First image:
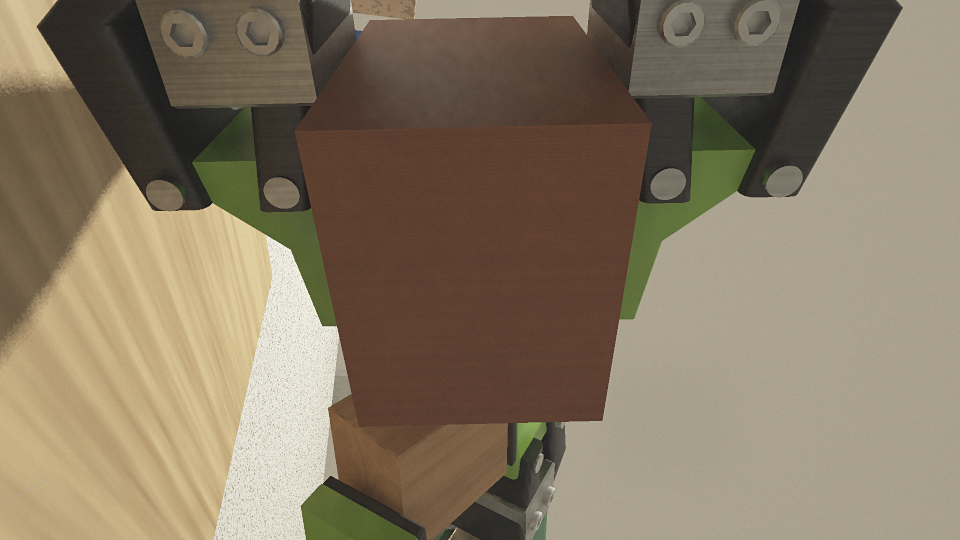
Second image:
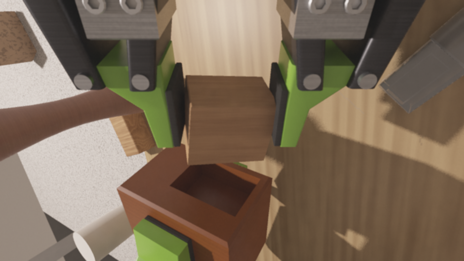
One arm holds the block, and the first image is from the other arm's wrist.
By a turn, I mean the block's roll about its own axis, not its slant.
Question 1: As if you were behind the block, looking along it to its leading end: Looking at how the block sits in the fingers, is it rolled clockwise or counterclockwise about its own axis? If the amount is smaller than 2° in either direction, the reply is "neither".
Counterclockwise
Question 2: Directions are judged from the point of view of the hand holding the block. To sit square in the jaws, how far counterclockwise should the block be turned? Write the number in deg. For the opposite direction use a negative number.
-11.1
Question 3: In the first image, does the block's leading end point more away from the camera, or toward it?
Toward
